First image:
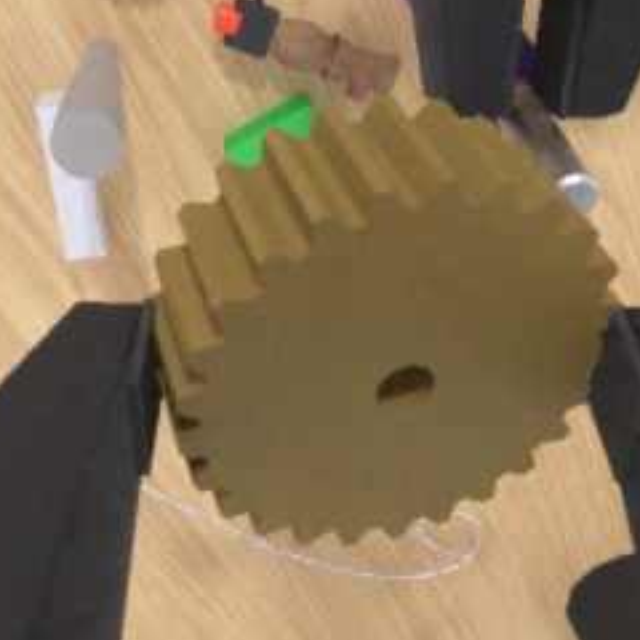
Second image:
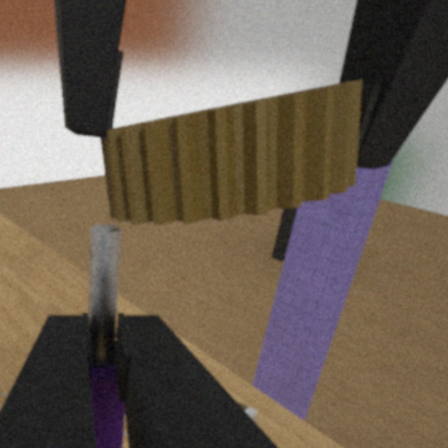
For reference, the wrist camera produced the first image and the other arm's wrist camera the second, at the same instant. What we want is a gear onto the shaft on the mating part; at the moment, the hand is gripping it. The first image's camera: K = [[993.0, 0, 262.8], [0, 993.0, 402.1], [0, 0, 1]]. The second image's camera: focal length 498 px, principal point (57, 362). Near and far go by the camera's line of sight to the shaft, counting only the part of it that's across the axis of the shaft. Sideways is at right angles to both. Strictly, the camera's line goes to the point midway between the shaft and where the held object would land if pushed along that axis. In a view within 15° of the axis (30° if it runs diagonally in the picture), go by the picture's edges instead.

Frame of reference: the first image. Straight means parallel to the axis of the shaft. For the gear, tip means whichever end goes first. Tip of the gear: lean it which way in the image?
Right
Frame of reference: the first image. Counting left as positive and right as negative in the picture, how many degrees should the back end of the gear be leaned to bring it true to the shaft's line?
8.7°
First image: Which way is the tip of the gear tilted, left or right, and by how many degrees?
Left, 8.7 degrees
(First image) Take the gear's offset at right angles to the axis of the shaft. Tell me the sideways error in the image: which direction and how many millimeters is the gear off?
Left, 27 mm
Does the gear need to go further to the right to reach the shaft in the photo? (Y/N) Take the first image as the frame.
Y
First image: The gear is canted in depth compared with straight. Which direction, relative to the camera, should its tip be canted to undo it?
Away from the camera
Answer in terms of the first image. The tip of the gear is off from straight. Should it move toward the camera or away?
away
